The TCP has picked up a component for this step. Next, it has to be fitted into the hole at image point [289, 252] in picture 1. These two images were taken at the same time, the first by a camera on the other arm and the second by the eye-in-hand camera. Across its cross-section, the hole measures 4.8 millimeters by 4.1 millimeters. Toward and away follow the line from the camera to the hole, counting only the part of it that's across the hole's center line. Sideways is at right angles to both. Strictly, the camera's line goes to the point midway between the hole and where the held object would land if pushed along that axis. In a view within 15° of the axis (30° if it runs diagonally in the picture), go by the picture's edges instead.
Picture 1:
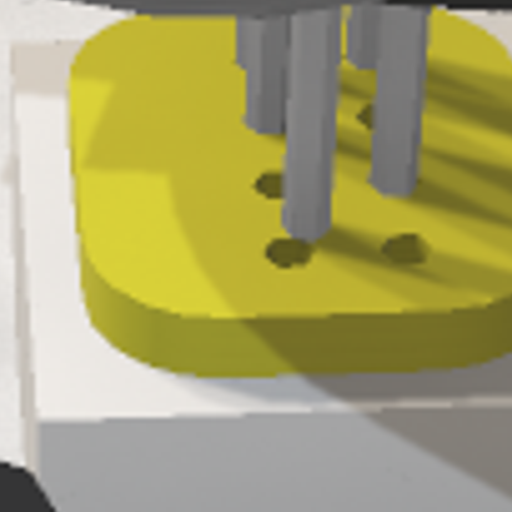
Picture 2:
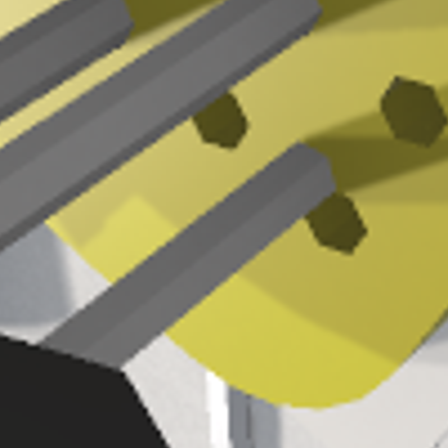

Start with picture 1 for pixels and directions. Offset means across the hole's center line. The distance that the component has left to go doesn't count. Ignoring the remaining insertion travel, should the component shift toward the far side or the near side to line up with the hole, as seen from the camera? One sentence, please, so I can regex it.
It should shift toward the near side.
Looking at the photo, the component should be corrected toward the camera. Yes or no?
Yes
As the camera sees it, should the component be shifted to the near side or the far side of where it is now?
the near side
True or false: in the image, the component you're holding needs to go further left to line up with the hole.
True
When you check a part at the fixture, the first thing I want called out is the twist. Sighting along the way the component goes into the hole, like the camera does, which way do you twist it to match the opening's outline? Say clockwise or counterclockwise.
counterclockwise
